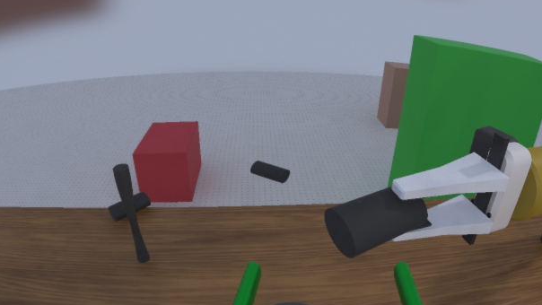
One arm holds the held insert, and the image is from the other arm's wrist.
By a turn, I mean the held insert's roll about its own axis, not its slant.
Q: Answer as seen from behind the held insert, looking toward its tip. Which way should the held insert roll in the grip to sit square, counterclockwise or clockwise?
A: clockwise
